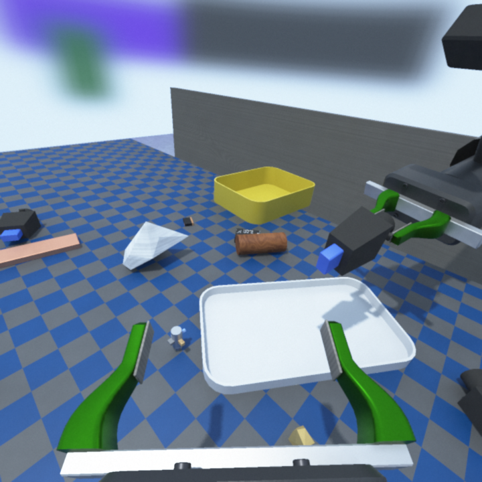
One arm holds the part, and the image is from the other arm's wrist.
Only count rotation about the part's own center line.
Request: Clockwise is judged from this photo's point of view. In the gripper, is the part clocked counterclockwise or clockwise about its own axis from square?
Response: Clockwise

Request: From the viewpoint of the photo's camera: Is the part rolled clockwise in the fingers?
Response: Yes

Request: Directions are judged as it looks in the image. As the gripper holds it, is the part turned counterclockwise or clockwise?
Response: Clockwise
